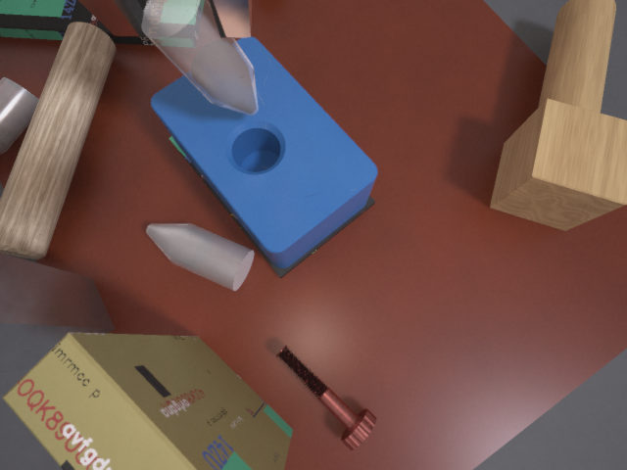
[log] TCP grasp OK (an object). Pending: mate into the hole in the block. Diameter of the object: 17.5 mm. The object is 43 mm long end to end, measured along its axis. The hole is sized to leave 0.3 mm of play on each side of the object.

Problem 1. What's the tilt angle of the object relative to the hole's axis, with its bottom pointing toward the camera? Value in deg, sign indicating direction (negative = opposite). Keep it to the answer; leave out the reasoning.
7
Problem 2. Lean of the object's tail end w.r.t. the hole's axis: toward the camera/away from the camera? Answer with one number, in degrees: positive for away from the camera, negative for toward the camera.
7
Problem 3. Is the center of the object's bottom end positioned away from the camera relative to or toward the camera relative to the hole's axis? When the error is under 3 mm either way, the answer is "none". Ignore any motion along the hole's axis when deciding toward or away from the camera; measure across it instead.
Away
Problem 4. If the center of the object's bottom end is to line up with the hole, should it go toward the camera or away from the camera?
Toward
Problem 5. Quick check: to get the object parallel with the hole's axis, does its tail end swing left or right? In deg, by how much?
Right, 18 degrees
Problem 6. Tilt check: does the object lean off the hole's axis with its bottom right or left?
Right
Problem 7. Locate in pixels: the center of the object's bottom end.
(252, 110)
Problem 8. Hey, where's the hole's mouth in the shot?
(255, 147)
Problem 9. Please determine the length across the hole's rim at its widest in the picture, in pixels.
50 px
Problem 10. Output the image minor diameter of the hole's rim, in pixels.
44 px
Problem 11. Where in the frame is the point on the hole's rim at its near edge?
(261, 168)
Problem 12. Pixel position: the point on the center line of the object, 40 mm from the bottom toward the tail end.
(178, 18)
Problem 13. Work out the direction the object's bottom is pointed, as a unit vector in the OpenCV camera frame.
[0.32, 0.28, 0.91]
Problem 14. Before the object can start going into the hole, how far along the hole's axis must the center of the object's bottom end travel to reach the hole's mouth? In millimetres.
9.3 mm
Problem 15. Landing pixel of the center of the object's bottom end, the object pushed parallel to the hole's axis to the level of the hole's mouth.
(256, 124)
